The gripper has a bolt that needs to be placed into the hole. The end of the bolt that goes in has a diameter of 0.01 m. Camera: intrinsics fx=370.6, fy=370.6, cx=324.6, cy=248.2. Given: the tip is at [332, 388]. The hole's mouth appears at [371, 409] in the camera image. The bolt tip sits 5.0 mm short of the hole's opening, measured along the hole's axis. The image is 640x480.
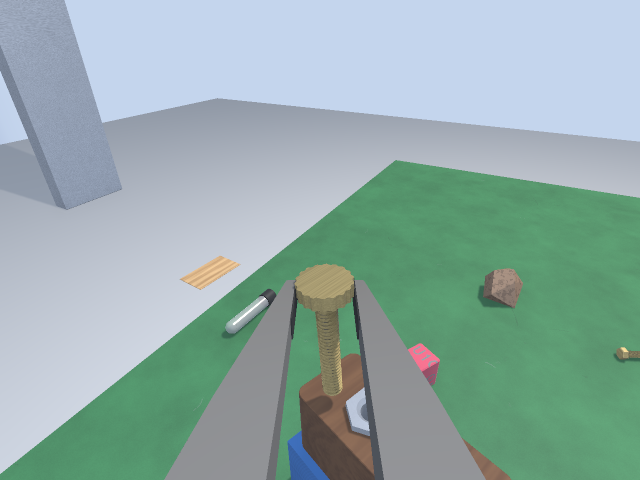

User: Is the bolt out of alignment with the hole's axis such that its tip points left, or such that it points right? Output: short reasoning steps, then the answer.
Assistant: Tip at [332, 388]
50 mm back along its center line: [326, 309]
If it were straight, that would be at [333, 309]
The difference has a component of 6.4 px left
At about 2.36 px/mm, that's 6.4 / 2.36 = 2.7 mm
Its top leans asin(2.7 / 50) = 3° that way, so its tip points right
=> right

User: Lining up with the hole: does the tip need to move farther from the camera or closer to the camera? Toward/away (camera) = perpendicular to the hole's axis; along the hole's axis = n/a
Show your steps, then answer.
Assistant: Tip at [332, 388], hole at [371, 409]
Gap along the axis ≈ 5.0 mm
Pushed straight in, it lands at [332, 394]
Its miss has a component of 11.4 px farther from the camera
Scale that way ≈ 1.77 px/mm
Offset = 11.4 / 1.77 = 6.4 mm
=> closer
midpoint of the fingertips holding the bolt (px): [325, 287]
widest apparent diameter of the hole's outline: 23 px
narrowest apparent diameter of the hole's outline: 19 px
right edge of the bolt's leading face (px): [342, 388]
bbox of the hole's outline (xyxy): [360, 399, 382, 419]
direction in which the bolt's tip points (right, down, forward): [0.06, 0.85, 0.52]
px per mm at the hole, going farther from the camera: 1.8
